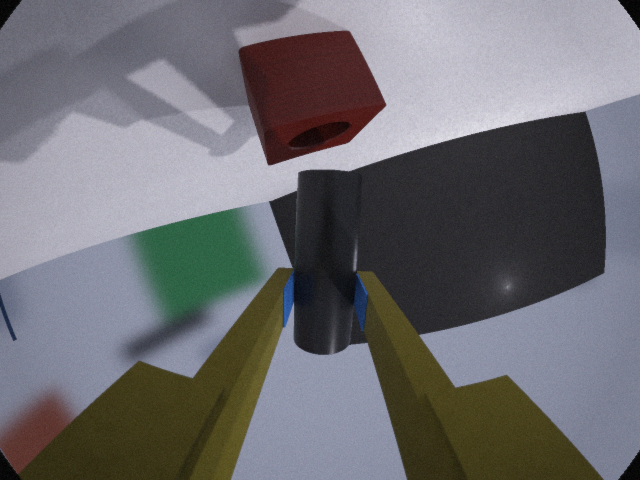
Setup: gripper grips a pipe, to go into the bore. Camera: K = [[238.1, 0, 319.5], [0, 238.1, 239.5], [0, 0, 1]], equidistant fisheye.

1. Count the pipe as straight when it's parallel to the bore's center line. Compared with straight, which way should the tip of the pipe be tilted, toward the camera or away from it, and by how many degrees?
Toward the camera, 3°

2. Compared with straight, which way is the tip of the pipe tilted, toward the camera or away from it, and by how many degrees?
Away from the camera, 3°

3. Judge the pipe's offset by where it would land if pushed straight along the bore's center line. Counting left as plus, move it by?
-1.4 mm

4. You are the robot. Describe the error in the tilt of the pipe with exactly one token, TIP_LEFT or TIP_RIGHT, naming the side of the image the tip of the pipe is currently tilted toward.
TIP_RIGHT

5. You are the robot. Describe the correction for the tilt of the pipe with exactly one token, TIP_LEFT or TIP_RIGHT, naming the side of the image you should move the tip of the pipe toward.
TIP_LEFT

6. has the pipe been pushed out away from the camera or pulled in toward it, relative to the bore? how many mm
pulled in toward the camera, 5.8 mm

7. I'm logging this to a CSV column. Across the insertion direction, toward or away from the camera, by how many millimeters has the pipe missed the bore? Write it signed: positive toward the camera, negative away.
5.8

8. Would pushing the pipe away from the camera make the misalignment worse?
No
